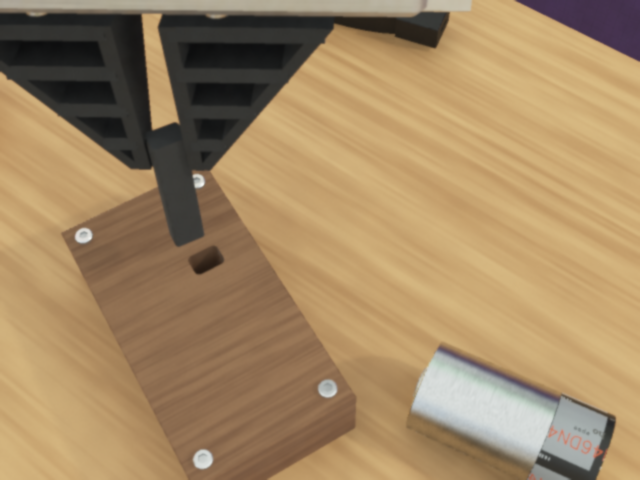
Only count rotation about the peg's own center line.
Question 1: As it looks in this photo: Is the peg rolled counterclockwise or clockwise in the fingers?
counterclockwise
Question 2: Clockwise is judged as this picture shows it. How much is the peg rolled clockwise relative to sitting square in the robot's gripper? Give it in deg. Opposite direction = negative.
-29
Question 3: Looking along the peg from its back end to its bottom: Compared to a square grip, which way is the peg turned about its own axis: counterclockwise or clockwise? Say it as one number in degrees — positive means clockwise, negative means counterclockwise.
-29
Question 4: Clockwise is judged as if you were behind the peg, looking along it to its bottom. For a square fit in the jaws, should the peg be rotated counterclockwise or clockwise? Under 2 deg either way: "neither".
clockwise
